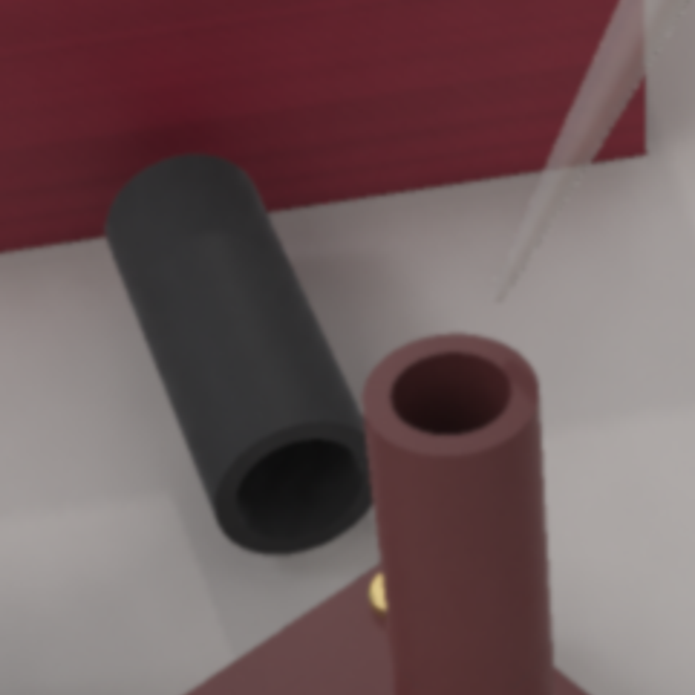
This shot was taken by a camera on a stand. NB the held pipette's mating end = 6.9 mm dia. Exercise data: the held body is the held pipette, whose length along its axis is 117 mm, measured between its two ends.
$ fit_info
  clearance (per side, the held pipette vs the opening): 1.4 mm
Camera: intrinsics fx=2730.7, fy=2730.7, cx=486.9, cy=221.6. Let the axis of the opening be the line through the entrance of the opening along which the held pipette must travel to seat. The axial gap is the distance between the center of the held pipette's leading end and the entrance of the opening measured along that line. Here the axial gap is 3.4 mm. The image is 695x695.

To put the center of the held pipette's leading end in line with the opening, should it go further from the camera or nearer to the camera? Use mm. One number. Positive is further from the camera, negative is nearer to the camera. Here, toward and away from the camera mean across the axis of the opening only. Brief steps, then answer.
Tip at x=495, y=298, opening at x=450, y=393
Gap along the axis ≈ 3.4 mm
Pushed straight in, it lands at x=497, y=330
Its miss has a component of 59.4 px further from the camera
Scale that way ≈ 8.46 px/mm
Offset = 59.4 / 8.46 = 7.0 mm
Final answer: -7.0
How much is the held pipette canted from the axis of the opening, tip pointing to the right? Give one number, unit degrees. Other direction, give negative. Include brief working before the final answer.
Tip at x=495, y=298
20 mm back along its center line: x=607, y=88
If it were straight, that would be at x=482, y=100
The difference has a component of 127.5 px to the right
At about 13.05 px/mm, that's 127.5 / 13.05 = 9.8 mm
Its back end leans asin(9.8 / 20) = 29° that way, so its tip points to the left
Final answer: -29
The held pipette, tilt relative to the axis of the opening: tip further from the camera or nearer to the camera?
nearer
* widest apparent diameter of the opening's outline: 122 px
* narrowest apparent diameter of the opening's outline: 83 px
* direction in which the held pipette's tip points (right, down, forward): [-0.43, 0.83, 0.36]
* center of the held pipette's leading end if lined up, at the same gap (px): x=448, y=361
